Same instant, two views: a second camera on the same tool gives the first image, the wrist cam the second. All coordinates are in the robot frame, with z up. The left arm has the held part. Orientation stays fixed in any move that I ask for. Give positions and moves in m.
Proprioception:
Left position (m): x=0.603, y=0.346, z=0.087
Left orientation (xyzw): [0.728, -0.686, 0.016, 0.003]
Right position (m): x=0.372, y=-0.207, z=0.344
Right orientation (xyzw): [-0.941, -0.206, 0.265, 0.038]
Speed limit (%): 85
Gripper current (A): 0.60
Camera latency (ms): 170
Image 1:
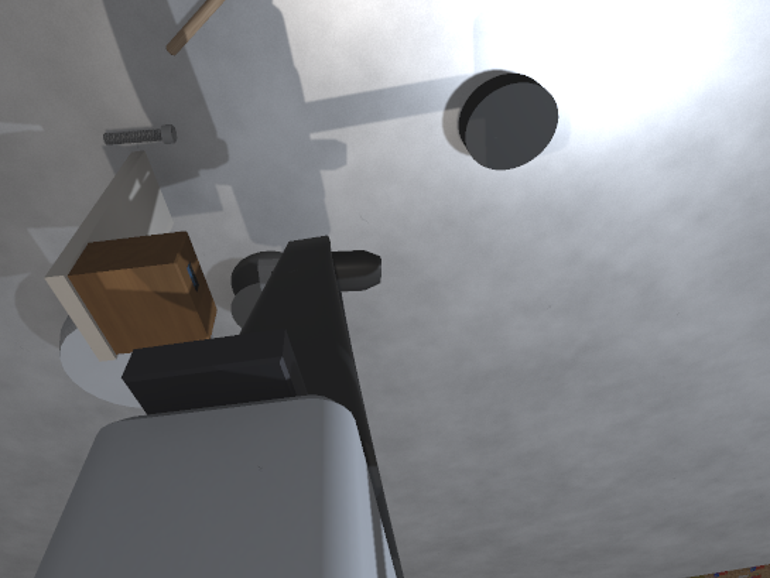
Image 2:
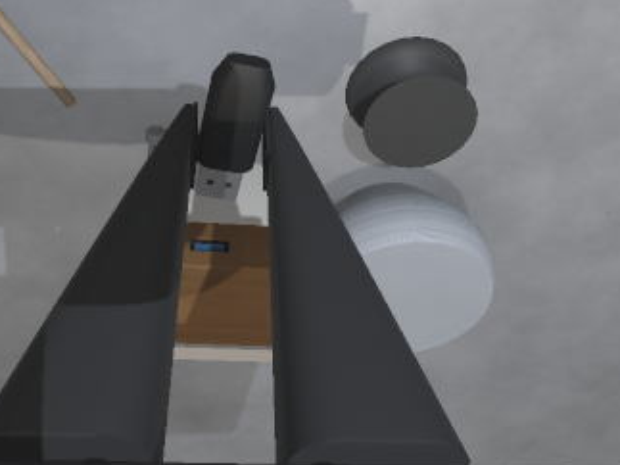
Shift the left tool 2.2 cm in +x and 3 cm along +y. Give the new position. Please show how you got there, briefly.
Now at x=0.603, y=0.346, z=0.087
Move by x=0.022, y=0.030, z=0.000
x: 0.603 + 0.022 = 0.625
y: 0.346 + 0.030 = 0.376
z: 0.087 + 0.000 = 0.087
=> x=0.625, y=0.376, z=0.087
